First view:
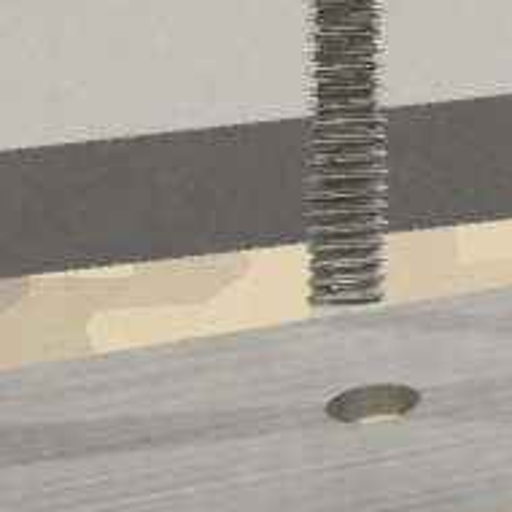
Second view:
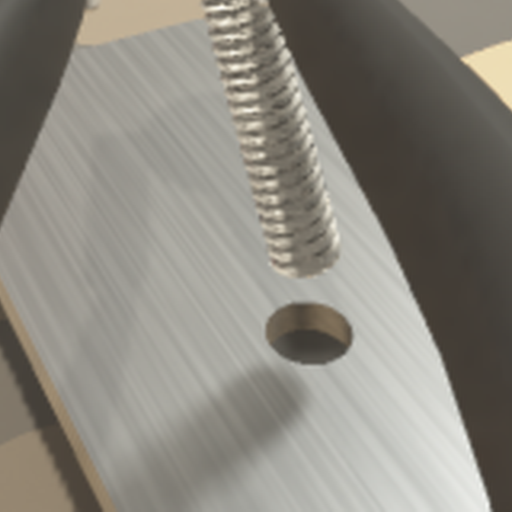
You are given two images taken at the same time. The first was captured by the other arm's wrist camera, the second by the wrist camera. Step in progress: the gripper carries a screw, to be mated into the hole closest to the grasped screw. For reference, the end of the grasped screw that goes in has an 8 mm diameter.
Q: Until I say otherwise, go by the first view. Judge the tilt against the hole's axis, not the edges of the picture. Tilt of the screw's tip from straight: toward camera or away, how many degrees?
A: Toward, 10°
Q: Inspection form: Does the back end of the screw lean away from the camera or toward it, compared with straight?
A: The back end leans 10° away from the camera.
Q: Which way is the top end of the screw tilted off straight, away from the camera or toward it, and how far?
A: Away from the camera, 10 degrees
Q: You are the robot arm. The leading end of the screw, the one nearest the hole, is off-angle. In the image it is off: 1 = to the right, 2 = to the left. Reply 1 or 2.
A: 2
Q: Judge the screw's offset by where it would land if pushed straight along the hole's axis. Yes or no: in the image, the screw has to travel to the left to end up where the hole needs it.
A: No
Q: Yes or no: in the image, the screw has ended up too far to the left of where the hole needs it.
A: Yes
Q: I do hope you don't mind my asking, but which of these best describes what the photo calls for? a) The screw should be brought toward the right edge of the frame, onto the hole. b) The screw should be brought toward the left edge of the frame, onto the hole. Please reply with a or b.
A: a
